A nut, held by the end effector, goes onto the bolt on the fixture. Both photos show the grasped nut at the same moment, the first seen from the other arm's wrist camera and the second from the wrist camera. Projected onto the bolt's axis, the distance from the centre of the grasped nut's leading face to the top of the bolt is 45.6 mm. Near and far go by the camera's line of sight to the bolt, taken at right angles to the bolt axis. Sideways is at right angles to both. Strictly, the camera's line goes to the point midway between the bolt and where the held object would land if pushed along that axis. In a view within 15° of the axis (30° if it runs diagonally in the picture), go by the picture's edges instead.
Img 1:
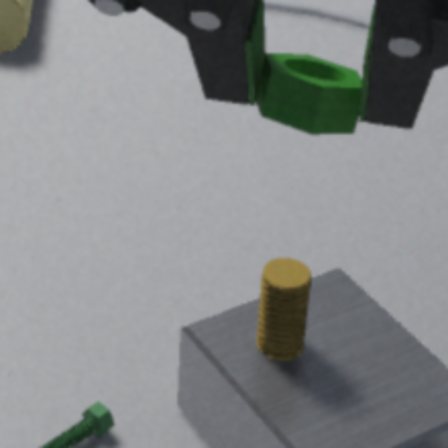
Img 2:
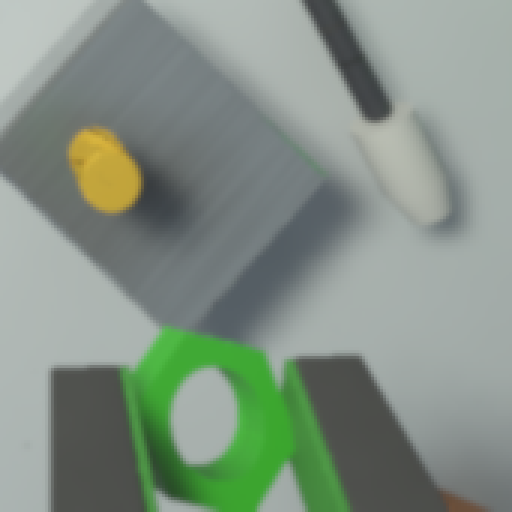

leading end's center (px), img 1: (303, 116)
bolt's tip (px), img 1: (286, 272)
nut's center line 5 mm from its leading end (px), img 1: (310, 89)
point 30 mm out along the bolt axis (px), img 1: (298, 145)
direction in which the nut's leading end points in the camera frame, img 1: [-0.20, 0.93, 0.32]
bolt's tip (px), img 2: (111, 182)
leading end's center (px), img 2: (192, 410)
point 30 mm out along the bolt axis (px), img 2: (145, 240)
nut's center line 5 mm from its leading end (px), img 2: (207, 417)
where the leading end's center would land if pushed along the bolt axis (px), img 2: (126, 273)
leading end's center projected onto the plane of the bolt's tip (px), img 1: (283, 320)
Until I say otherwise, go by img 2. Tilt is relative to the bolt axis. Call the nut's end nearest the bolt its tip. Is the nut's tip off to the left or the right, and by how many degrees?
The left, 13.6°
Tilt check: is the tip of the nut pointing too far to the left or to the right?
left
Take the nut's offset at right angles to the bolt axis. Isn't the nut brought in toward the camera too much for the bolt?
No
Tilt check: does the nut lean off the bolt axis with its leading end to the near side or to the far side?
far side
